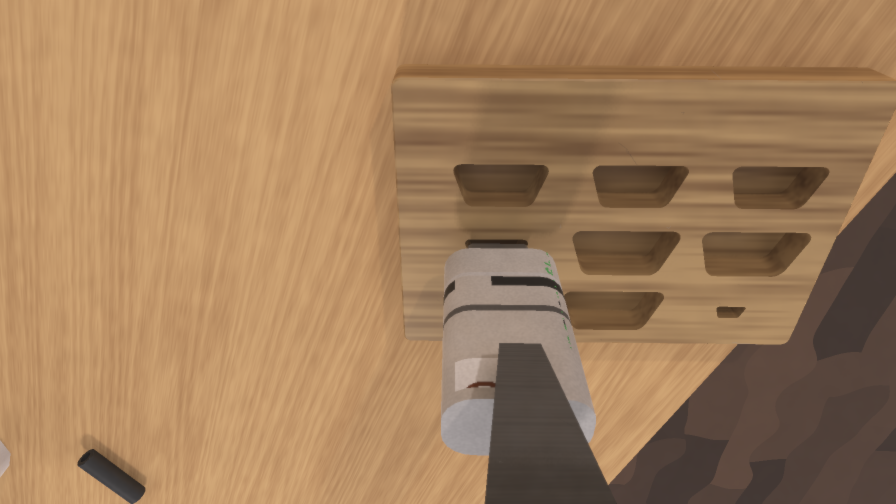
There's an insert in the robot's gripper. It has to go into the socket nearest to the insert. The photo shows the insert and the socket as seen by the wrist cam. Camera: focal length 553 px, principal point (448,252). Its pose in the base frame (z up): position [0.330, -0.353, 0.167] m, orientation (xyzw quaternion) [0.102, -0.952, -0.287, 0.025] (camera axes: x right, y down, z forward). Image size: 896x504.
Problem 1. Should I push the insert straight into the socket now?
Yes. It's lined up and straight, so push it straight in.
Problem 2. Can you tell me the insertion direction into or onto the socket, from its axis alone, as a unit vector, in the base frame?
[0.00, 0.00, -1.00]
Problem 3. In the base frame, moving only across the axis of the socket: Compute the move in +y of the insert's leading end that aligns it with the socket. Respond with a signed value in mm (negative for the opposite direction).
0
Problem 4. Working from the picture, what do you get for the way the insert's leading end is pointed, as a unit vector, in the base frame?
[0.00, 0.00, -1.00]
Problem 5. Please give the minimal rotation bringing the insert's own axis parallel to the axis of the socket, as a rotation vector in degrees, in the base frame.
[0, 0, 0]
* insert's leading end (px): (497,254)
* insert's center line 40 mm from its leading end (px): (507,337)
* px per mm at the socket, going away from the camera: 2.5
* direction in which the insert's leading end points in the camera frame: [0.01, -0.56, 0.83]
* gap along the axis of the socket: 1 mm
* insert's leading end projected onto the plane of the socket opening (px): (497,252)
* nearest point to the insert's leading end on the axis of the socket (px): (496,254)
